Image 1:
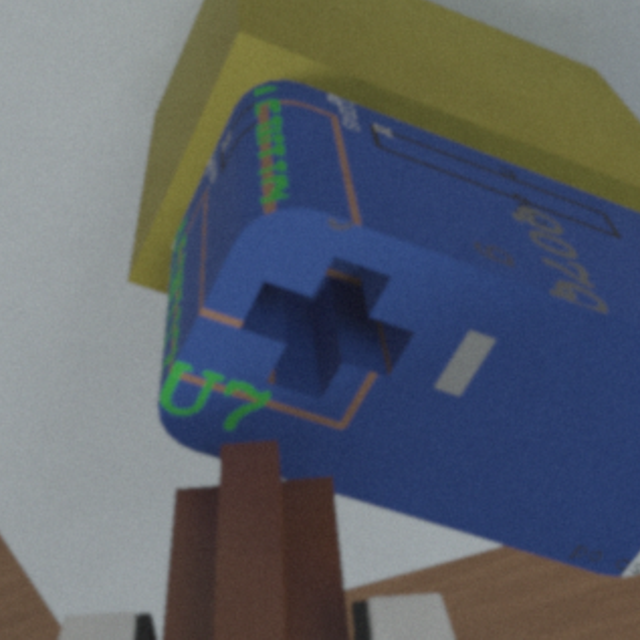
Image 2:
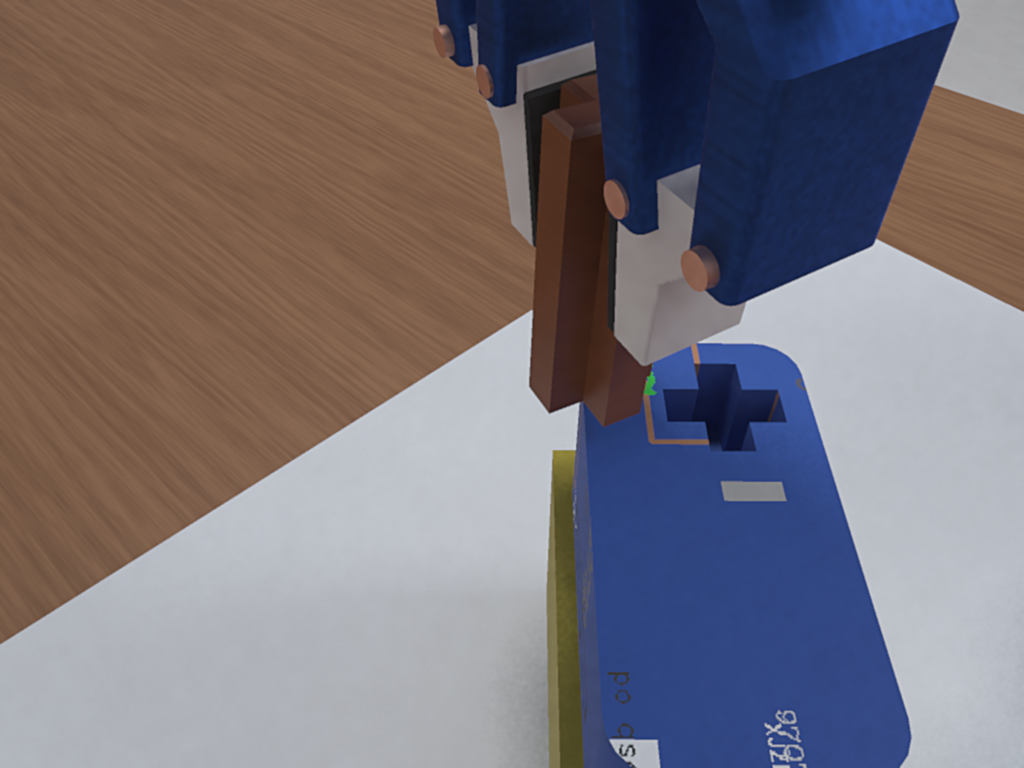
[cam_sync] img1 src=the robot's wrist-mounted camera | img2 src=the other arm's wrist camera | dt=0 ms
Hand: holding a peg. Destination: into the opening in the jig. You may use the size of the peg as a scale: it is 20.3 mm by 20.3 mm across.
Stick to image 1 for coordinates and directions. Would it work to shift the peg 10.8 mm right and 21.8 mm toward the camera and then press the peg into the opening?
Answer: No. Tilt the peg's rear end 2° away from the camera, pivoting on its tip. Twist it 28° clockwise, as seen from its rear end. Then make that move, and guide it straight in.
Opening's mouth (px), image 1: (327, 330)
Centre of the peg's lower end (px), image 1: (256, 498)
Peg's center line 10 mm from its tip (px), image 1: (257, 559)
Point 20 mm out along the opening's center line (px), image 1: (343, 445)
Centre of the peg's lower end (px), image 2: (589, 385)
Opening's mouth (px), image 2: (723, 405)
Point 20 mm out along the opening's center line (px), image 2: (745, 323)
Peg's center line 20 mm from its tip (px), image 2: (600, 295)
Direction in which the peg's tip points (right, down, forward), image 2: [-0.02, 0.70, 0.71]
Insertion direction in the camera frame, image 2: [0.01, 0.68, 0.73]
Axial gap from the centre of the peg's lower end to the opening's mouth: 5.6 mm
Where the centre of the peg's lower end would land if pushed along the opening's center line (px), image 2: (587, 406)
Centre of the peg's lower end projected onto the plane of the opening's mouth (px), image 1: (255, 465)

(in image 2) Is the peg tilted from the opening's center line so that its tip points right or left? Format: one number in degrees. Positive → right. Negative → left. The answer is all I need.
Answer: -1

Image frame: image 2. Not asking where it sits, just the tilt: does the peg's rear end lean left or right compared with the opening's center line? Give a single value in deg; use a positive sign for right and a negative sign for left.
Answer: 1

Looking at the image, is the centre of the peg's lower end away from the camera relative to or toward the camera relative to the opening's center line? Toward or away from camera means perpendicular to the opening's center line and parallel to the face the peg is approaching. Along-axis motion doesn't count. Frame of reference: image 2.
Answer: Toward
